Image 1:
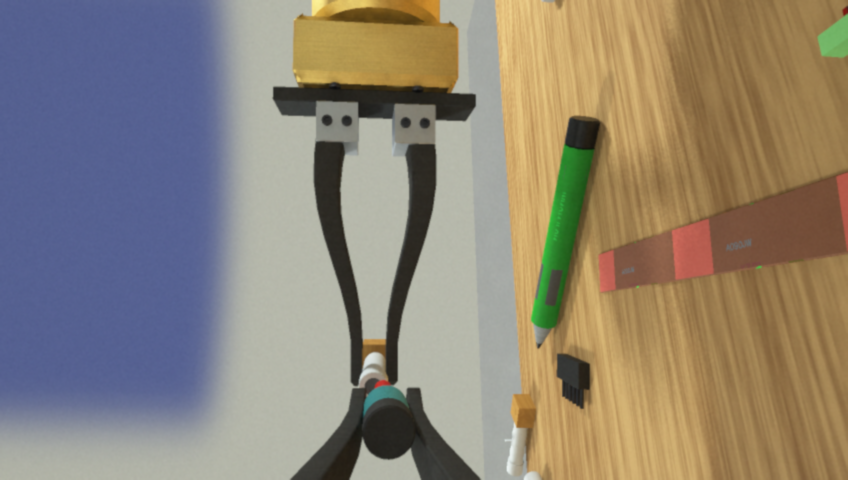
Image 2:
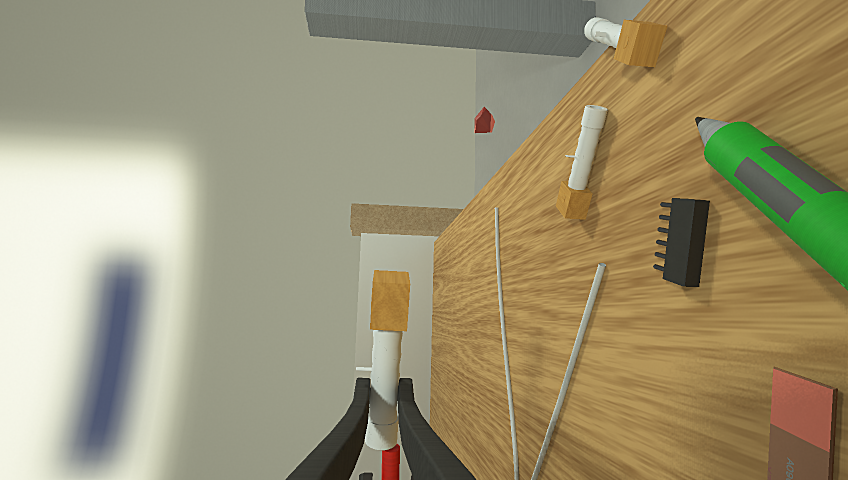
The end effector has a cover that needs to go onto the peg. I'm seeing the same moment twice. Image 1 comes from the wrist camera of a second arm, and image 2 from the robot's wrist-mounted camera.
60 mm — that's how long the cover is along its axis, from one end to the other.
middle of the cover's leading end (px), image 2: [381, 441]
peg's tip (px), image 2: [391, 447]
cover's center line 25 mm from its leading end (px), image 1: [374, 371]
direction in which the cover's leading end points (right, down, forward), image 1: [0.07, -0.05, -1.00]
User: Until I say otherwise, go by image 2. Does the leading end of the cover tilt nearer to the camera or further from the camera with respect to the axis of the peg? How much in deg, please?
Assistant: further, 2°
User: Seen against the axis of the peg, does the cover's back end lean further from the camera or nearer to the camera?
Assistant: nearer
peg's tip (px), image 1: [383, 388]
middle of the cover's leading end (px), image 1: [373, 387]
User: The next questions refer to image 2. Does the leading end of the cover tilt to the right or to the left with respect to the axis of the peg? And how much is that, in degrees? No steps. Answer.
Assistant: left, 2°
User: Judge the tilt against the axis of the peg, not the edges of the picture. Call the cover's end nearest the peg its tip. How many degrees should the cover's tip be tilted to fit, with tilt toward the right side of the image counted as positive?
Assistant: 2°
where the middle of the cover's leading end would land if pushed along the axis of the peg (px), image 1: [373, 388]
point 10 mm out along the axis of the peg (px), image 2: [391, 420]
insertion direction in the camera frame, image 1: [0.10, -0.08, -0.99]
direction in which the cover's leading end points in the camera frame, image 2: [-0.07, 0.99, 0.15]
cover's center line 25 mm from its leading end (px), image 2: [385, 375]
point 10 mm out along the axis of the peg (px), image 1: [382, 382]
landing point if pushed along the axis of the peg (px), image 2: [380, 447]
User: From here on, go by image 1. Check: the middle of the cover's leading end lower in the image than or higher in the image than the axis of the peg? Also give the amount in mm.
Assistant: higher, 0.2 mm
